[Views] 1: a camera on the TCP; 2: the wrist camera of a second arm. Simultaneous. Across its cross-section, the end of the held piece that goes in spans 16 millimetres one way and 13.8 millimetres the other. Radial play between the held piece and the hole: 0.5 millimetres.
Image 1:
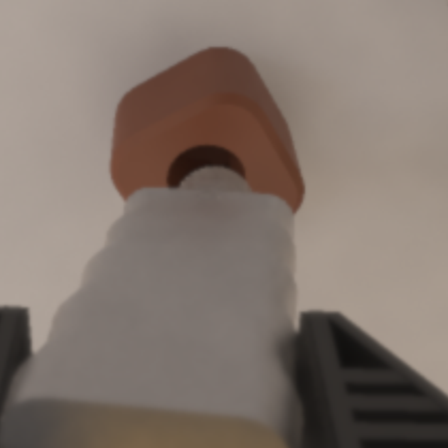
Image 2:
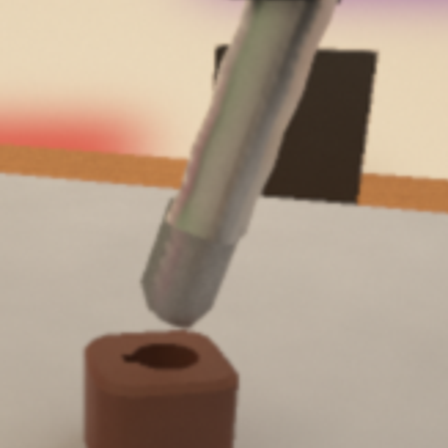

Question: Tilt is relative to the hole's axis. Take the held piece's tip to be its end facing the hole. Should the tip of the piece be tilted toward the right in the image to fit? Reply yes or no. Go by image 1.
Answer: no

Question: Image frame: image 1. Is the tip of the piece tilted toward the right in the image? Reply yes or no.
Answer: yes
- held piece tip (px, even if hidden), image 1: (216, 197)
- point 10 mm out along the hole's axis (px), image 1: (208, 207)
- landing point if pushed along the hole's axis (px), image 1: (214, 171)
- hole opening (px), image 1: (206, 179)
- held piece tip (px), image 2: (173, 319)
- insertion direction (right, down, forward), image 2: [-0.02, 0.91, 0.41]

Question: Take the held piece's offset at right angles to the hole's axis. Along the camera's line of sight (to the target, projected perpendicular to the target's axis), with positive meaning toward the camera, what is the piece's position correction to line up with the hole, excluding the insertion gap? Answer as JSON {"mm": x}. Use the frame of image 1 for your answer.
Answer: {"mm": -2}

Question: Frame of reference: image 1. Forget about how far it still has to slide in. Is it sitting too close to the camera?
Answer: Yes
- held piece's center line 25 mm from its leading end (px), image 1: (204, 241)
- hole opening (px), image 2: (165, 356)

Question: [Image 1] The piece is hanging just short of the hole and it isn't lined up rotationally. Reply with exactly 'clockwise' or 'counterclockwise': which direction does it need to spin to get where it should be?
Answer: counterclockwise

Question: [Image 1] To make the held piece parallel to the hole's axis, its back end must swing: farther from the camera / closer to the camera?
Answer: farther

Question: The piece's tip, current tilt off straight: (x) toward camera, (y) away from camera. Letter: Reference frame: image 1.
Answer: y
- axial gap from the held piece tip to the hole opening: 9 mm
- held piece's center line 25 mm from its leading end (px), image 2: (214, 208)
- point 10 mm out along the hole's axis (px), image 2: (167, 313)
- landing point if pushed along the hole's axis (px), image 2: (171, 359)

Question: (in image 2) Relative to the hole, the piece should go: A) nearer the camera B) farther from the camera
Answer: B
